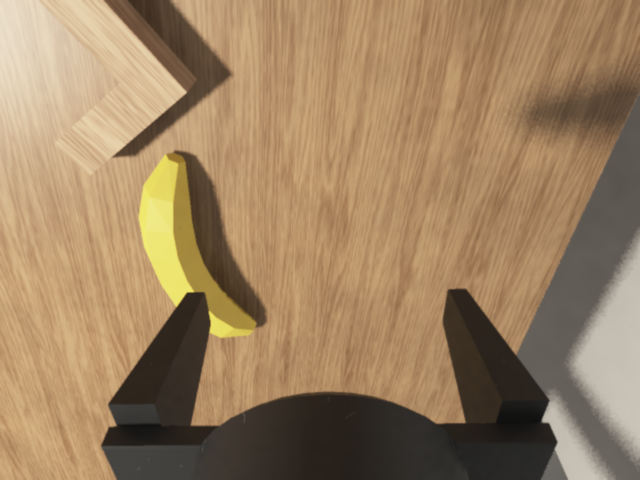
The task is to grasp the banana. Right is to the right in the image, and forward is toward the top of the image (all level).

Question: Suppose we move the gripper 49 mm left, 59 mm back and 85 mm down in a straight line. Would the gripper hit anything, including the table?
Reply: No
